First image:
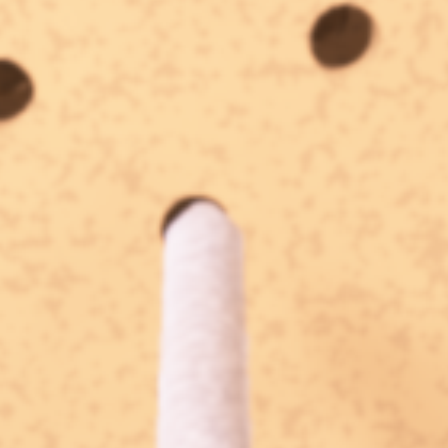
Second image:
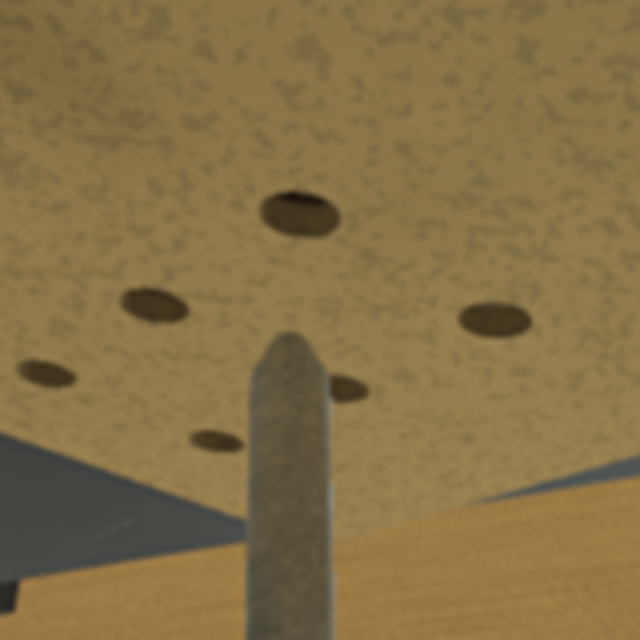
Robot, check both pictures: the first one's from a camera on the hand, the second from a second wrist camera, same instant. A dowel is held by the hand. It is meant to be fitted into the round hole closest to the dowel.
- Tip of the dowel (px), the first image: [204, 217]
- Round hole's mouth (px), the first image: [195, 229]
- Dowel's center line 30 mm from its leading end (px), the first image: [204, 405]
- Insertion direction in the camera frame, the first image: [-0.12, -0.42, 0.90]
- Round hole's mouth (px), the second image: [299, 215]
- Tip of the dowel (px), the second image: [289, 345]
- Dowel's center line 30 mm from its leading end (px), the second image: [289, 605]
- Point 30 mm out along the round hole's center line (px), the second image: [262, 506]
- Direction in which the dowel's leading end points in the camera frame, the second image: [0.00, -0.88, 0.47]
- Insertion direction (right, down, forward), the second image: [0.12, -0.97, 0.22]
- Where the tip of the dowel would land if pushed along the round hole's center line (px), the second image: [302, 243]
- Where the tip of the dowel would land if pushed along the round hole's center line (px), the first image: [193, 187]
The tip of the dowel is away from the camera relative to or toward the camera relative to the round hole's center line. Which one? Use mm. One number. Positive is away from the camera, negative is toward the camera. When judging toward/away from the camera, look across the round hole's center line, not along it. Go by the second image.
5.0
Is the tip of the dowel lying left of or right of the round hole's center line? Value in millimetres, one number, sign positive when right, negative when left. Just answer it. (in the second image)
0.6
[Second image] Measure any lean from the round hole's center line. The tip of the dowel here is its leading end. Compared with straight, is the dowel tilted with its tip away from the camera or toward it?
It's tilted with its tip away from the camera.
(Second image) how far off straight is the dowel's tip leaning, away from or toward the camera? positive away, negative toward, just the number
+16°
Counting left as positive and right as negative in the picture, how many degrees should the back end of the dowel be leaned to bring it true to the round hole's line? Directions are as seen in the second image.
5°
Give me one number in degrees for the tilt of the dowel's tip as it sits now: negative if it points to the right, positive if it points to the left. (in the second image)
+5°
